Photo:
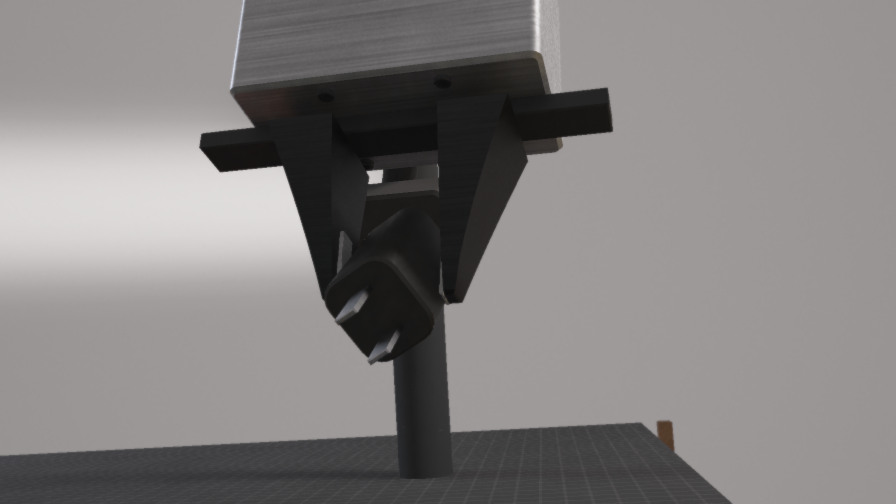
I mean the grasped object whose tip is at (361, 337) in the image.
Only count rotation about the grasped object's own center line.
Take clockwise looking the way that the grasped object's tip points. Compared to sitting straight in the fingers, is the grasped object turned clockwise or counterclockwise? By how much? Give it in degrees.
Clockwise, 30°
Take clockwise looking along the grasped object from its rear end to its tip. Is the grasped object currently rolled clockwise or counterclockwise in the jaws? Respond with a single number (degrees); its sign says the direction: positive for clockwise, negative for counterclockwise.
+30
